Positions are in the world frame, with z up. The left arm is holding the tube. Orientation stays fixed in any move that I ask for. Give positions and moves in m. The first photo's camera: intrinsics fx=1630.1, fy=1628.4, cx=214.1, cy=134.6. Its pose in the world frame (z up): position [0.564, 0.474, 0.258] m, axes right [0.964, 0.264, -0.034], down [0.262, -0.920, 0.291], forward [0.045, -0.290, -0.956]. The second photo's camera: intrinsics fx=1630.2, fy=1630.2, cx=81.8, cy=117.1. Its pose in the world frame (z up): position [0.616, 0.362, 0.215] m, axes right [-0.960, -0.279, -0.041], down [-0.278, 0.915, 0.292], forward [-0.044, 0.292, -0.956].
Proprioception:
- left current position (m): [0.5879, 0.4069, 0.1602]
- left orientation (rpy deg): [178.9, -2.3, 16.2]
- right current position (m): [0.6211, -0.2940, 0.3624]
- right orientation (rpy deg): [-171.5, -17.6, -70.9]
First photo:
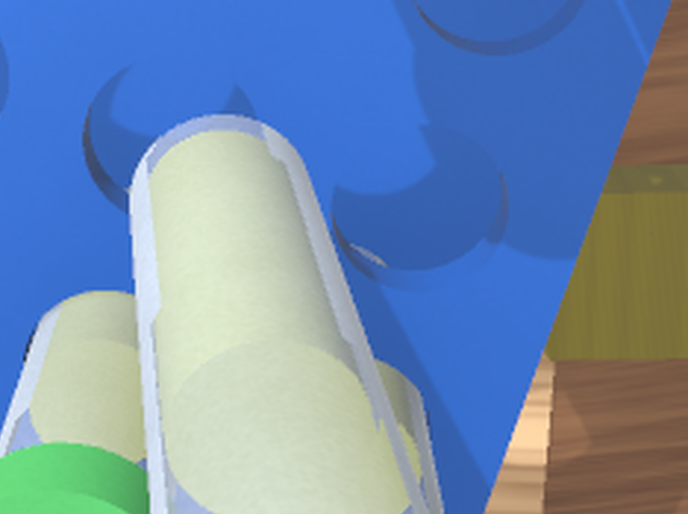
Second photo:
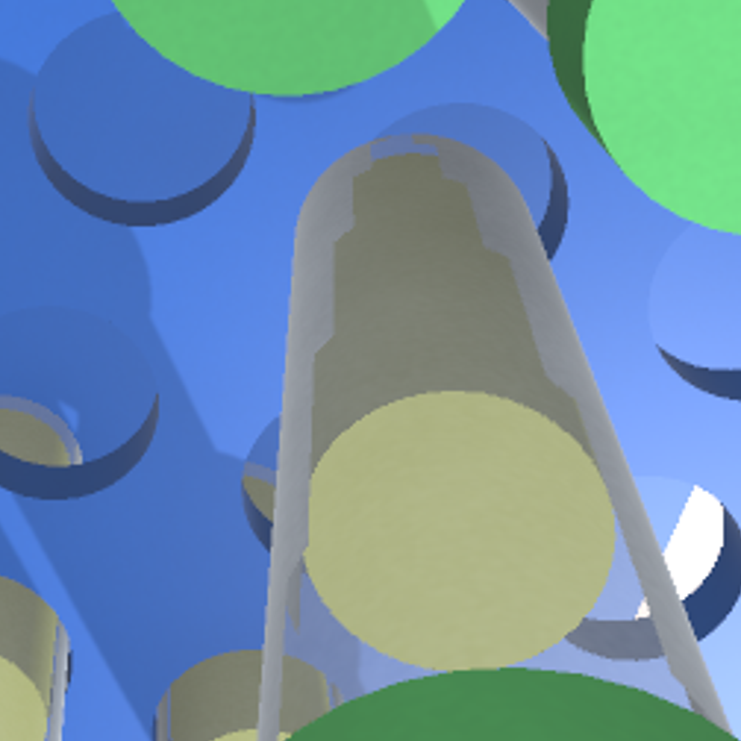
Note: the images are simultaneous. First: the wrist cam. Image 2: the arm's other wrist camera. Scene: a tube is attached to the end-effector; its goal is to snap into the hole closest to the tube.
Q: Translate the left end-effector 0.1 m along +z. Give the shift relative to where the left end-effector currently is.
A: [0.0000, 0.0000, 0.1000]

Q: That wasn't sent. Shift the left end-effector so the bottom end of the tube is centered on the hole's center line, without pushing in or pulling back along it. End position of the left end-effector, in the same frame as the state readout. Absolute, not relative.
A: [0.5807, 0.4072, 0.1602]

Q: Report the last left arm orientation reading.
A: [178.9, -2.3, 16.2]
